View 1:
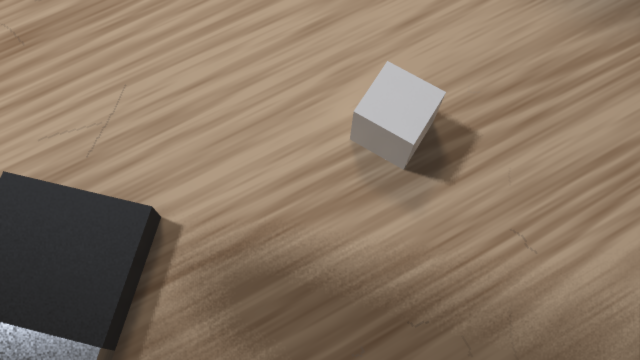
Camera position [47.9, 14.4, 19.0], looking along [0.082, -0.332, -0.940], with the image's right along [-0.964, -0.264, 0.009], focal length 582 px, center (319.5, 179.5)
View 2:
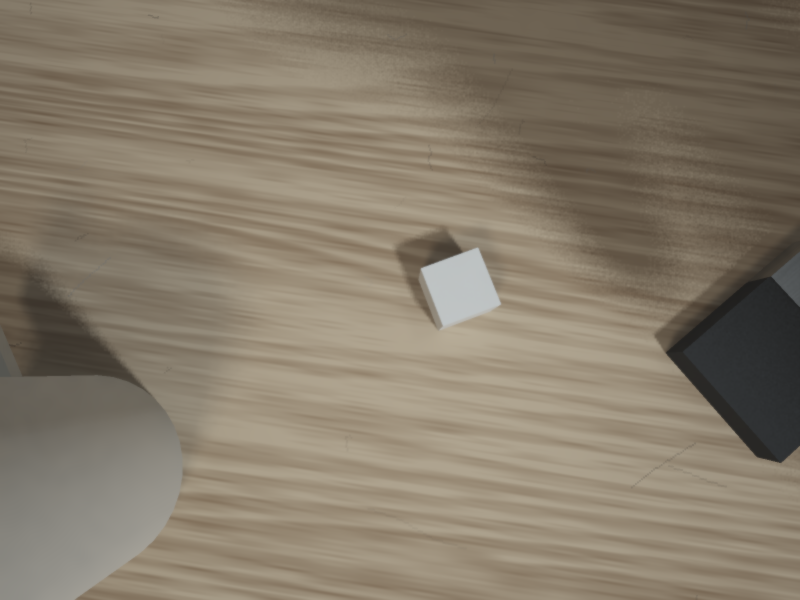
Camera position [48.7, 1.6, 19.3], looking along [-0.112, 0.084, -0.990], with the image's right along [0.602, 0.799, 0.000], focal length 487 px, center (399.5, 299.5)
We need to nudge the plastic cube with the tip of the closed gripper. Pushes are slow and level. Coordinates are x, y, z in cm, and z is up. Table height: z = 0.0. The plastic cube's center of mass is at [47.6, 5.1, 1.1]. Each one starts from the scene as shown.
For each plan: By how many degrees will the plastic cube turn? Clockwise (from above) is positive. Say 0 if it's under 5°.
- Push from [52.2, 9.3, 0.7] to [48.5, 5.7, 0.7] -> 26
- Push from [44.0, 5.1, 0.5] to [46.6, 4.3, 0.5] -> -44
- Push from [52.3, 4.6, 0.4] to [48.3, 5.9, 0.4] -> -44
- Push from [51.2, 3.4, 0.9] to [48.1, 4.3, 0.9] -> 46
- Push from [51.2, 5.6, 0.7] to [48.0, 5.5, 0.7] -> -44
